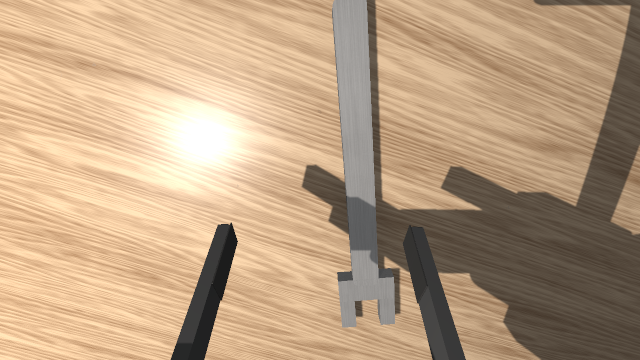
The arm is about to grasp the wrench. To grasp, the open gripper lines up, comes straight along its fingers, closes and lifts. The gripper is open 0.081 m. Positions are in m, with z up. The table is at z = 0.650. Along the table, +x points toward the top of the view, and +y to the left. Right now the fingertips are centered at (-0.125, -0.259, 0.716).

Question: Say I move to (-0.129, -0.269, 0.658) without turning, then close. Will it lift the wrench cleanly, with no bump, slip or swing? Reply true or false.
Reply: true

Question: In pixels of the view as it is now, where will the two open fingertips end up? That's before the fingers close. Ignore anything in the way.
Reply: (276, 197) and (396, 198)

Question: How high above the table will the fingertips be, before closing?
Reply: 0.008 m

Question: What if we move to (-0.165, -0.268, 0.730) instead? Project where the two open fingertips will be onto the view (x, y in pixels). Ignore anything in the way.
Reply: (252, 323) and (425, 325)

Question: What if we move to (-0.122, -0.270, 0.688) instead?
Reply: (269, 204) and (412, 206)
